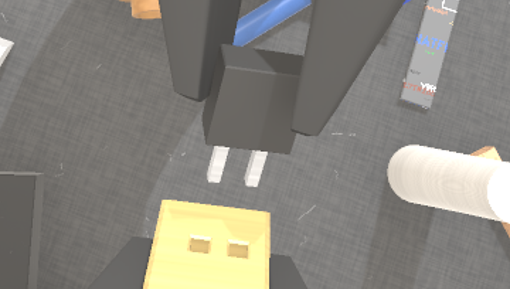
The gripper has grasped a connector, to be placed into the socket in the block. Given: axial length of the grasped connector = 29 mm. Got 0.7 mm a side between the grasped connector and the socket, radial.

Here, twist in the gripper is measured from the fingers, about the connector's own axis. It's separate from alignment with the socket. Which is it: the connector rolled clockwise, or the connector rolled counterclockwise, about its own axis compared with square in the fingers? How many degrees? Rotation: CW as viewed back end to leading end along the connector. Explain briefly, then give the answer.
Across its leading end, its midline runs from [207, 177] to [256, 183]
Square in the fingers, that would run from [209, 170] to [254, 191]
So it's rolled about 30° counterclockwise
Answer: Counterclockwise, 30°

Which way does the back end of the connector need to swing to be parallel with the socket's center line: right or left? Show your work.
Leading end at [232, 180]
20 mm back along its center line: [255, 99]
If it were straight, that would be at [242, 98]
The difference has a component of 12.9 px right
At about 5.15 px/mm, that's 12.9 / 5.15 = 2.5 mm
Its back end leans asin(2.5 / 20) = 7° that way, so its leading end points left
Answer: Left

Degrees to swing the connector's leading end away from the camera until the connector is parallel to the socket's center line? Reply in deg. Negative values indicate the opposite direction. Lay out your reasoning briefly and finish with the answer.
If it were straight, the connector would be seen about 52° from end-on
It's seen about 53° from end-on
Its back end leans 53 - 52 = 1° away from the camera, so its leading end points toward the camera
Answer: +1

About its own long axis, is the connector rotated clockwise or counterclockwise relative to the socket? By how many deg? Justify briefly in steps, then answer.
Across its leading end, its midline runs from [207, 177] to [256, 183]
Matched to the socket, that would run from [207, 174] to [256, 186]
So it's rolled about 11° counterclockwise
Answer: Counterclockwise, 11°

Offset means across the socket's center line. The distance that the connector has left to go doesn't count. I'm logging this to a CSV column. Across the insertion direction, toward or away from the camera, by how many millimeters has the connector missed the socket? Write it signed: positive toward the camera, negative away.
-6.5

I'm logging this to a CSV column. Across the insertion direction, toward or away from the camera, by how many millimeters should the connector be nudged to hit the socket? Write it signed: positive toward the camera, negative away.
6.5

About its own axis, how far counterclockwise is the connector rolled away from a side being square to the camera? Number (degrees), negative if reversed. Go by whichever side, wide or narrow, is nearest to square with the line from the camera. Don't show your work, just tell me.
+18
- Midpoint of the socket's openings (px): [219, 246]
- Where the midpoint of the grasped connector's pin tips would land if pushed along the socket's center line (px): [226, 225]
